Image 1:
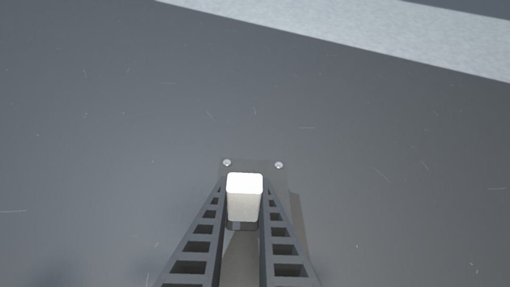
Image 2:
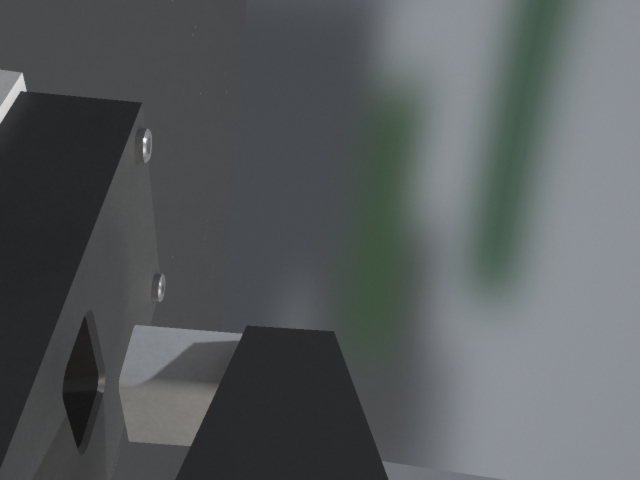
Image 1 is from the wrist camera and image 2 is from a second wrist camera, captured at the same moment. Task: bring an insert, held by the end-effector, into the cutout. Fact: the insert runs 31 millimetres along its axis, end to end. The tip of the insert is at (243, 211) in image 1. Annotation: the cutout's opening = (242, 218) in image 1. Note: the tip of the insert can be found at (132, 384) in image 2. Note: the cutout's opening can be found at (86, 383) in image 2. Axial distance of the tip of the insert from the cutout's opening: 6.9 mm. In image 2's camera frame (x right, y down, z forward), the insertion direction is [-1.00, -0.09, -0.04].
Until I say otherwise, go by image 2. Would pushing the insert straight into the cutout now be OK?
Yes. It's lined up and straight, so slide it straight in.
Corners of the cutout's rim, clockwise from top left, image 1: (227, 207), (258, 208), (258, 230), (225, 228)
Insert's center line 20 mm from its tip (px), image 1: (244, 194)
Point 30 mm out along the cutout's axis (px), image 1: (243, 192)
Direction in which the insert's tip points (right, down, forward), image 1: [-0.06, 0.70, 0.71]
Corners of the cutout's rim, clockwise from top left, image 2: (89, 307), (105, 381), (83, 456), (62, 385)
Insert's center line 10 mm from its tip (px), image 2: (198, 389)
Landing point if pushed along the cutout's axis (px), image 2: (87, 380)
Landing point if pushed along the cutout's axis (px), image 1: (242, 217)
